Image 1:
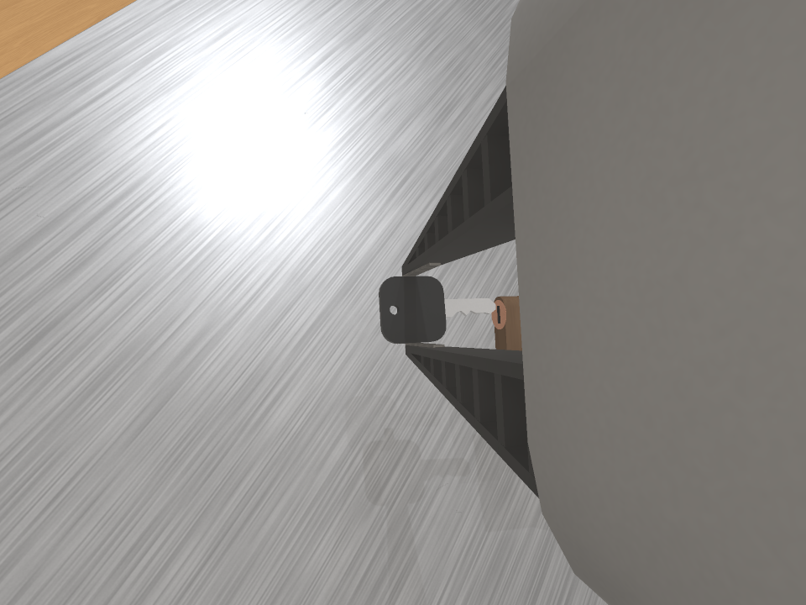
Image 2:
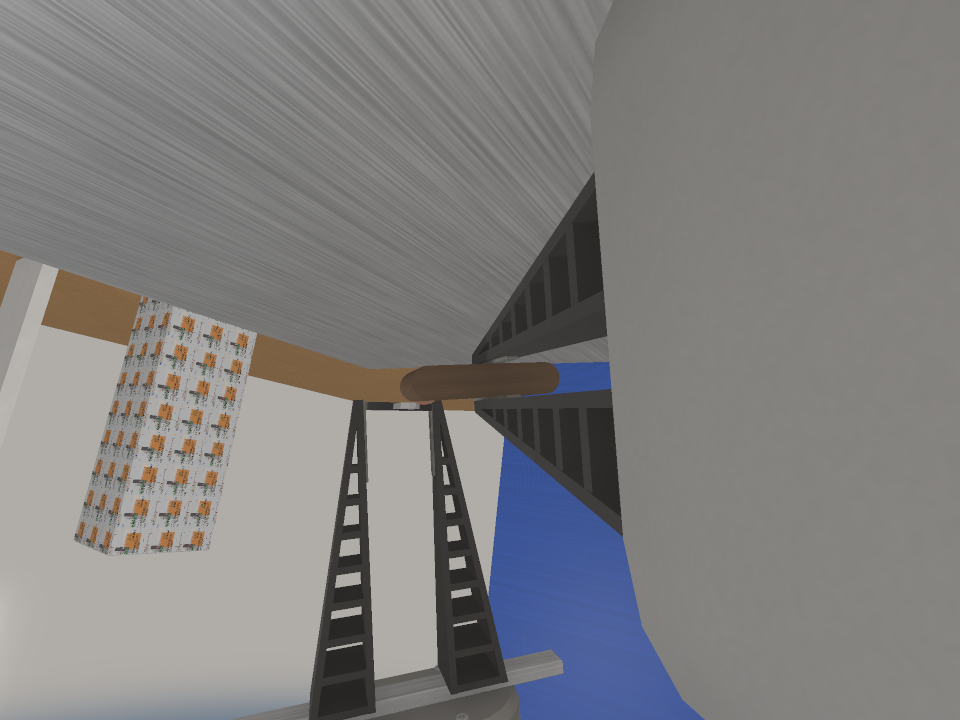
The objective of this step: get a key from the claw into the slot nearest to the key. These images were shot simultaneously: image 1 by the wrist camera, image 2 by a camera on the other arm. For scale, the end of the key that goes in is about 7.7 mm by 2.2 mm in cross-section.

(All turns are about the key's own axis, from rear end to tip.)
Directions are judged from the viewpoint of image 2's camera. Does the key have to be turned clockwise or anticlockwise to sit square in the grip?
Anticlockwise
